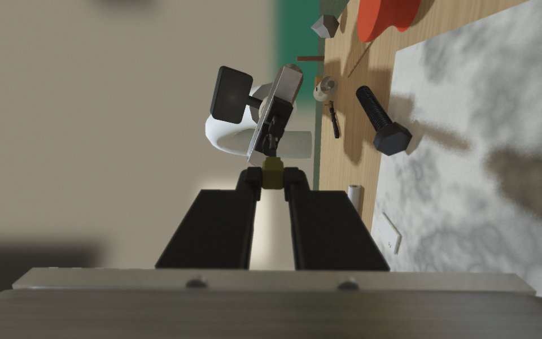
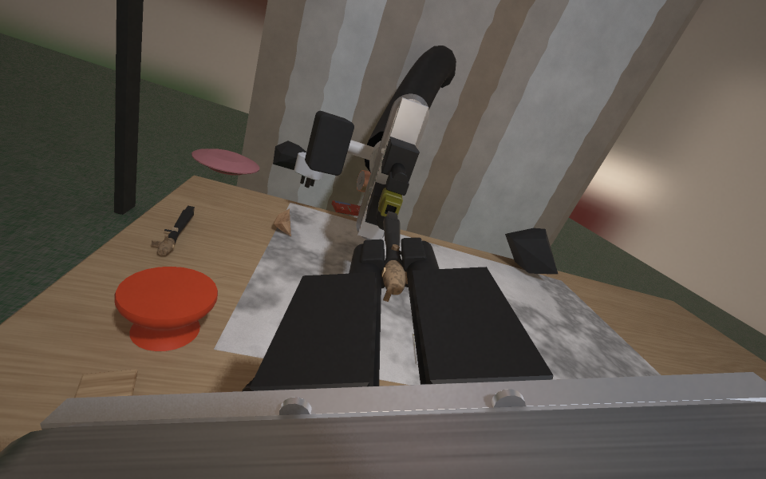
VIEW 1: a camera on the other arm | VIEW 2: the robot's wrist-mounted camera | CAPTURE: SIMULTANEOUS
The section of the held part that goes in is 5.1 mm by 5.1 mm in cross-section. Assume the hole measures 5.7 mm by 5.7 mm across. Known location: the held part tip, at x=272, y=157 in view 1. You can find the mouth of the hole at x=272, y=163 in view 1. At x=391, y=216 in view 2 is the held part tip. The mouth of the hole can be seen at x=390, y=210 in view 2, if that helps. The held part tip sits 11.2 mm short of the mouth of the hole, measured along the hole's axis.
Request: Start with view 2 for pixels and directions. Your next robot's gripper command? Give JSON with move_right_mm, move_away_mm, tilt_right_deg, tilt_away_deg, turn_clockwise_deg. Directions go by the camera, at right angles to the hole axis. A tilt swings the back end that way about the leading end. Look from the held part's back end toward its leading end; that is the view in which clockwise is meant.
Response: {"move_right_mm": -0.1, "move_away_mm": 0.2, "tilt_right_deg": 0, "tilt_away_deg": 0, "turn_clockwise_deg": 0}

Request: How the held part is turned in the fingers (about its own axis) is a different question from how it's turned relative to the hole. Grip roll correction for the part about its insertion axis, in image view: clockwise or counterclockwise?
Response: counterclockwise
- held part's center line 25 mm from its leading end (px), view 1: x=272, y=146
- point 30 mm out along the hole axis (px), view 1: x=273, y=148
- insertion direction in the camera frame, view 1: [-0.01, 0.40, -0.92]
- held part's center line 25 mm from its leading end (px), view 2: x=392, y=233
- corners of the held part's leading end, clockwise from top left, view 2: x=388, y=210, x=397, y=213, x=394, y=222, x=385, y=219
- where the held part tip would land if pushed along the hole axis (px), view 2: x=390, y=210
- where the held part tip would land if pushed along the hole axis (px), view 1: x=272, y=163

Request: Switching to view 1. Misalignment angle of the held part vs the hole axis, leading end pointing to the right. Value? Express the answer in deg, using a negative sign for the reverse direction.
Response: 0.0
